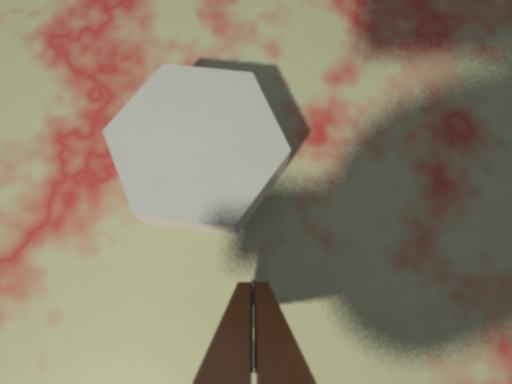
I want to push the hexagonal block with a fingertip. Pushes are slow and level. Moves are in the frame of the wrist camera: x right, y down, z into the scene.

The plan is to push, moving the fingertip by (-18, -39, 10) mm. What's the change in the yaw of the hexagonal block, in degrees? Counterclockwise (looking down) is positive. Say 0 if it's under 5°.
0
